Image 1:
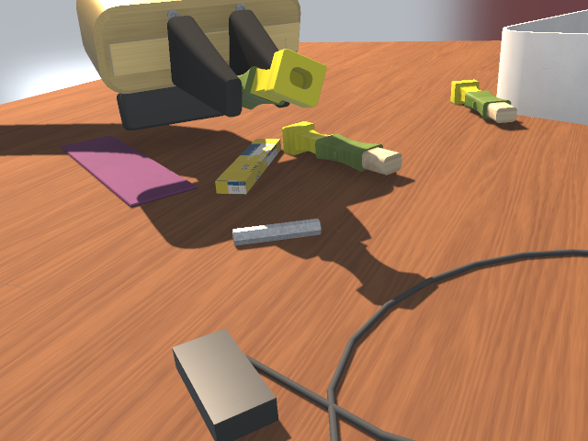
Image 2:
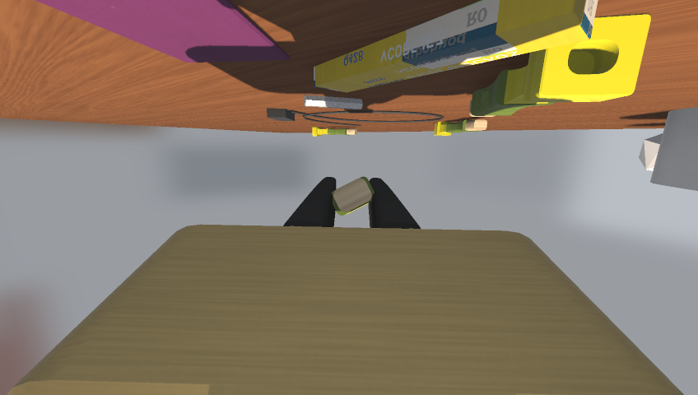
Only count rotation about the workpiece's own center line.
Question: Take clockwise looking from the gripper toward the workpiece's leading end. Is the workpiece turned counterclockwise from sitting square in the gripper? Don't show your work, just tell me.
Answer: Yes

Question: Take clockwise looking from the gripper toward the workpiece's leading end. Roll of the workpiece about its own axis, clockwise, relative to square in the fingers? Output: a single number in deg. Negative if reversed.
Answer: -28
